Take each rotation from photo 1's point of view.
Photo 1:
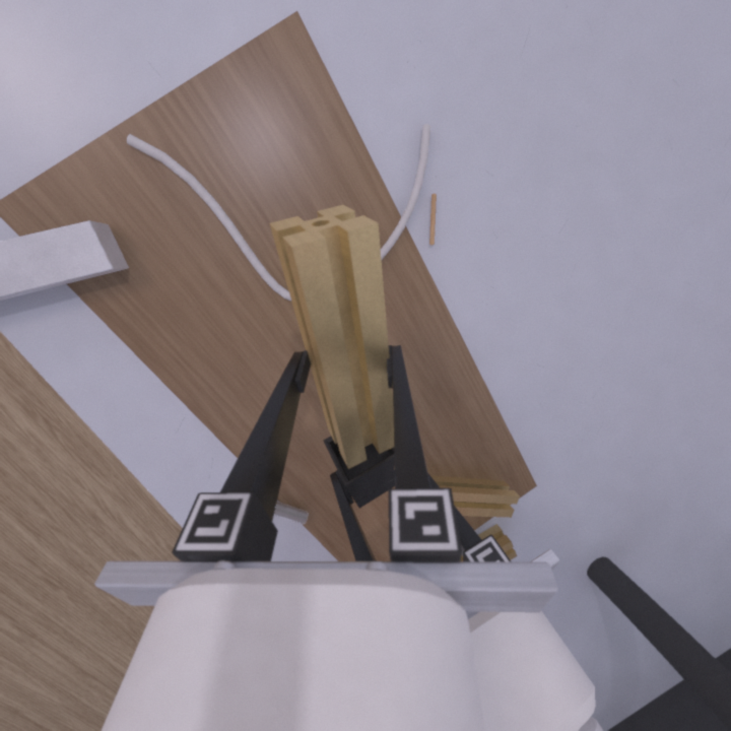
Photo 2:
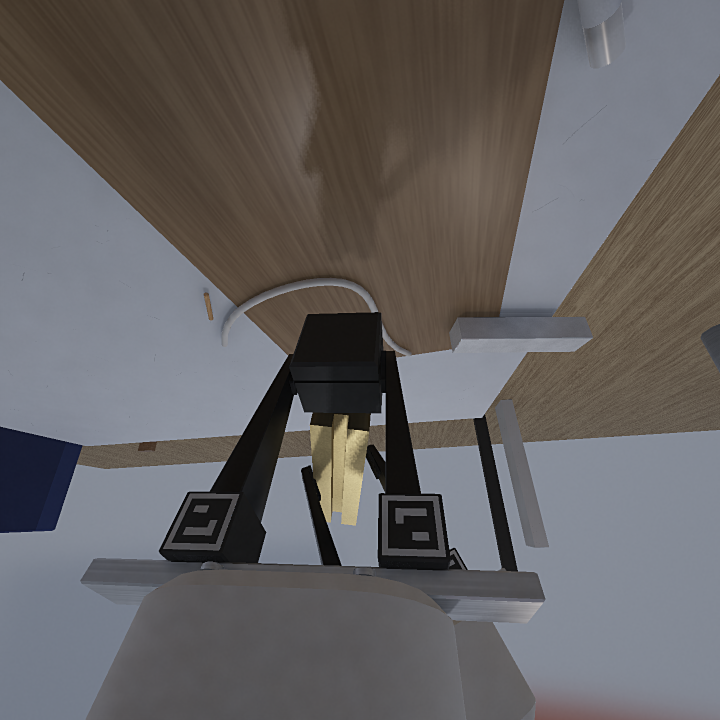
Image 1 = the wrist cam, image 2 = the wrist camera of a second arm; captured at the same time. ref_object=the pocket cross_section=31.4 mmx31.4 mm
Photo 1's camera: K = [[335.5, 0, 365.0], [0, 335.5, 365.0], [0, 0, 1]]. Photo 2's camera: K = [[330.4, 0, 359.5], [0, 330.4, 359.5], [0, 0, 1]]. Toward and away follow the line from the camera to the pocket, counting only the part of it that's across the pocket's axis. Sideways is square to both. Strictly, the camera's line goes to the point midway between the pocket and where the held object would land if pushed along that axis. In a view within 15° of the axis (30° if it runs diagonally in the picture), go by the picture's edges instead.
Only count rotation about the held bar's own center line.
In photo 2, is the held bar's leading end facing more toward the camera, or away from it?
Toward
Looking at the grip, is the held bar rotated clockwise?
No
